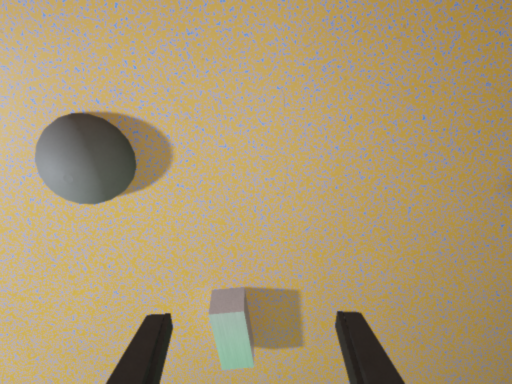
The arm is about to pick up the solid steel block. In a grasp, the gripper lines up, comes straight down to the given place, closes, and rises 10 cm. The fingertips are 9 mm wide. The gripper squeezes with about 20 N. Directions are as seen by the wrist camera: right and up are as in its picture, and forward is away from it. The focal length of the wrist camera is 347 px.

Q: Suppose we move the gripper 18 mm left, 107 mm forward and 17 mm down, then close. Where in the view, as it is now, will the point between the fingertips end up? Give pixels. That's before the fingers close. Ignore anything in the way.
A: (230, 288)

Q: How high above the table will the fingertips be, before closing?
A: 14 mm

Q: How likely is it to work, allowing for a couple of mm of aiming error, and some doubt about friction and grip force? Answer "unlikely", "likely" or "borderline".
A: unlikely

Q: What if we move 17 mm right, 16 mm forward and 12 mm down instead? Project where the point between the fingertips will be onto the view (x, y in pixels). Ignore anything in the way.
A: (290, 332)

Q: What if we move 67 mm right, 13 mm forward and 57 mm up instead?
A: (402, 183)

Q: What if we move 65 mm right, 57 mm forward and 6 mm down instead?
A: (366, 293)

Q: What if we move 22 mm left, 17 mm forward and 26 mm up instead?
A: (207, 250)
